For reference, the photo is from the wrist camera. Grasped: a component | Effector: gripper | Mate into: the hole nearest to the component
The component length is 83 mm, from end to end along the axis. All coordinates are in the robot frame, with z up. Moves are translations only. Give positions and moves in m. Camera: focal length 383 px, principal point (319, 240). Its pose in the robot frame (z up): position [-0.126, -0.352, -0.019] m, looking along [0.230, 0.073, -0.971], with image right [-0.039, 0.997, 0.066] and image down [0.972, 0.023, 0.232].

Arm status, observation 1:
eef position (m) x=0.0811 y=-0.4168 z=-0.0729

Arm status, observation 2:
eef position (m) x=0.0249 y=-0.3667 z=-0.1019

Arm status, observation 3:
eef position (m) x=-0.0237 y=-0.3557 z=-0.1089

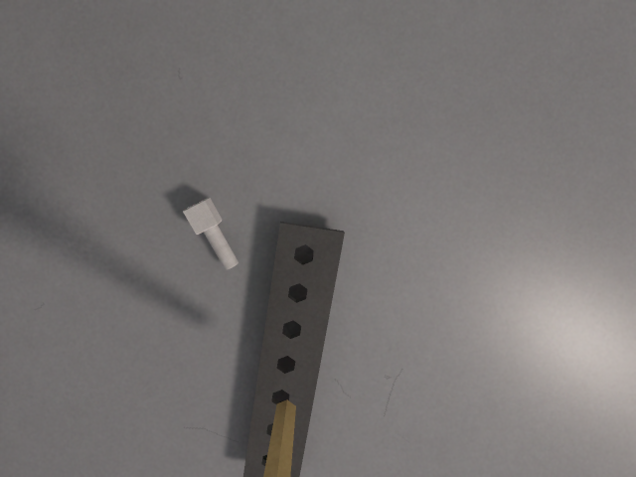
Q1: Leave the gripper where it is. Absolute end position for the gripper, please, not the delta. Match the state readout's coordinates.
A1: x=-0.0237 y=-0.3557 z=-0.1089

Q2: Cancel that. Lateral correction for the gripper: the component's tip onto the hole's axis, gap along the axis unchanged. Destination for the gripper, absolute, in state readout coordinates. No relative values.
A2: x=-0.0268 y=-0.3562 z=-0.1089
